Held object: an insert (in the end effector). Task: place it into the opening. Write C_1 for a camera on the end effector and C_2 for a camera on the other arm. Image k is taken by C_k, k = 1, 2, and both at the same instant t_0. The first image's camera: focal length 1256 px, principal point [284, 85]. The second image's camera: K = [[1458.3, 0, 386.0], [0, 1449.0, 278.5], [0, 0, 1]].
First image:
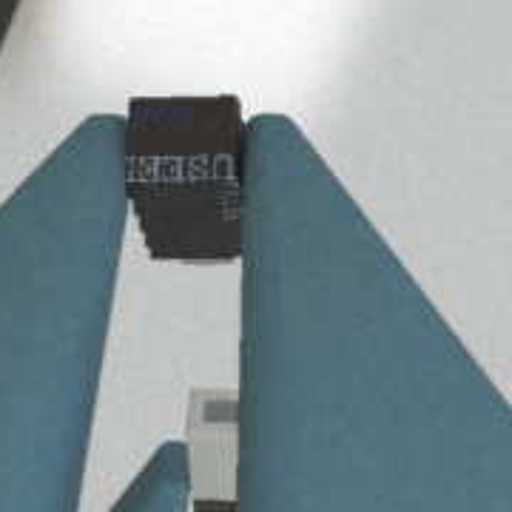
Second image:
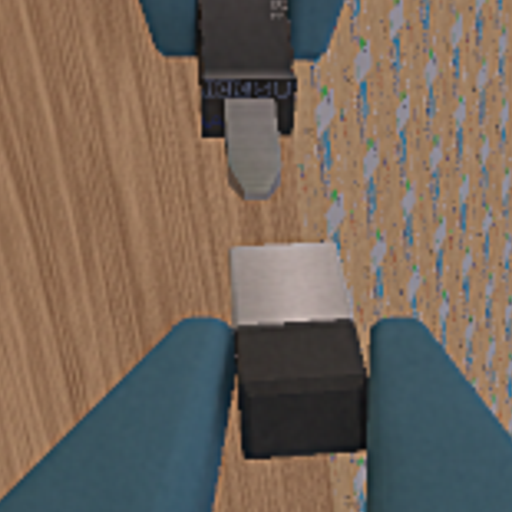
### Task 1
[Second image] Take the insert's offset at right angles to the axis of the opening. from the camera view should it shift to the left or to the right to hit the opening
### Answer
to the right
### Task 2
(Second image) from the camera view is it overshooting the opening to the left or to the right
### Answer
to the left
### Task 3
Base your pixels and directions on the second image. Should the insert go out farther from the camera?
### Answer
No
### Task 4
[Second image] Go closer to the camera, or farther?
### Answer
Closer.
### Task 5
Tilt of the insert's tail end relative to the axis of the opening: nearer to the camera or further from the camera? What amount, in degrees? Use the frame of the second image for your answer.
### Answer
22.3 degrees nearer
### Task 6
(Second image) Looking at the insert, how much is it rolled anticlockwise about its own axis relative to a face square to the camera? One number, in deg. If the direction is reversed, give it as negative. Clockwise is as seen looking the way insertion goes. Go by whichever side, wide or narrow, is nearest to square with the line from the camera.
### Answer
6.1
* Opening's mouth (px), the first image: [226, 411]
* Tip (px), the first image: [210, 259]
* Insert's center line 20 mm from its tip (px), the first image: [195, 194]
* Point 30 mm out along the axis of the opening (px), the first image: [216, 249]
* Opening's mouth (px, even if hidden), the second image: [283, 277]
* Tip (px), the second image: [256, 196]
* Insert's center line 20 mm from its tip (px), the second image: [245, 69]
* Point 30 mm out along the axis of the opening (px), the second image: [263, 150]
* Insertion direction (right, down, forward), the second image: [0.13, 0.46, -0.88]
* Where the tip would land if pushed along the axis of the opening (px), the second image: [271, 307]
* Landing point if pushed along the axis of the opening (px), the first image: [219, 390]
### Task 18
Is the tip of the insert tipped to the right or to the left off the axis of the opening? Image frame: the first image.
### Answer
Right
